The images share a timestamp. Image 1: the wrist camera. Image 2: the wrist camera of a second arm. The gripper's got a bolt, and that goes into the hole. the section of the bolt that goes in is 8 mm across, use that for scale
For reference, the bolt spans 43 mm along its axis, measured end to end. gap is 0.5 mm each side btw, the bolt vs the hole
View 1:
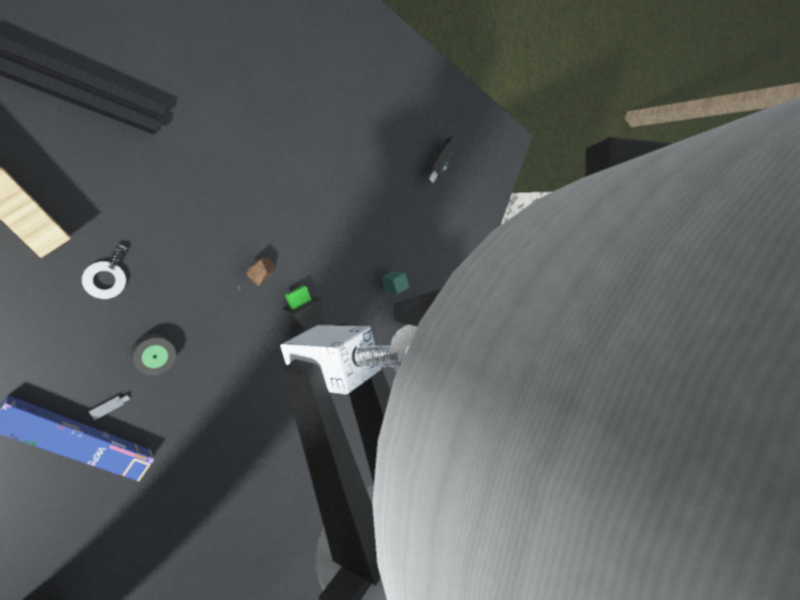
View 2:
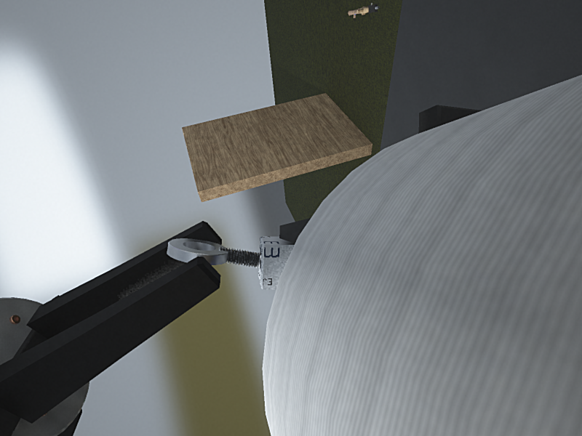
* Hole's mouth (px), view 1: [359, 355]
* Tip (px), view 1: [360, 355]
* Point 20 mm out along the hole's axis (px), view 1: [399, 358]
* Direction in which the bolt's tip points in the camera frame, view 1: [-0.87, 0.04, 0.49]
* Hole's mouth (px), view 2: [260, 260]
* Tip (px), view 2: [258, 260]
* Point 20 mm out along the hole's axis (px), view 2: [218, 259]
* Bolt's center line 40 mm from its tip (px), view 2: [174, 247]
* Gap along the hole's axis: 0.7 mm
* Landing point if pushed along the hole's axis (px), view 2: [260, 260]
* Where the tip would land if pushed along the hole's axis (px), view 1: [359, 355]
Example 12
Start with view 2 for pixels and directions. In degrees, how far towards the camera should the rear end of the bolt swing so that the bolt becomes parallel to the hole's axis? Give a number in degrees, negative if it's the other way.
-4
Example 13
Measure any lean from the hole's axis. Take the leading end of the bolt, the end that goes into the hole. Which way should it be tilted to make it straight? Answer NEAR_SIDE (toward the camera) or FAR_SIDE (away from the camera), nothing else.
NEAR_SIDE
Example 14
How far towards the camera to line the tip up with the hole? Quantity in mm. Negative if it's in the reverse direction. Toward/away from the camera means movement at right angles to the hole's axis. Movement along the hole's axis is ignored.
0.0
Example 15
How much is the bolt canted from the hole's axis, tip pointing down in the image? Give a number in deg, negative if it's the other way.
8
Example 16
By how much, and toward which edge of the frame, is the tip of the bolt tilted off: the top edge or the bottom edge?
8° toward the bottom edge
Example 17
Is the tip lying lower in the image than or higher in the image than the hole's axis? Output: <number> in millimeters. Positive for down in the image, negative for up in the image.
0.0
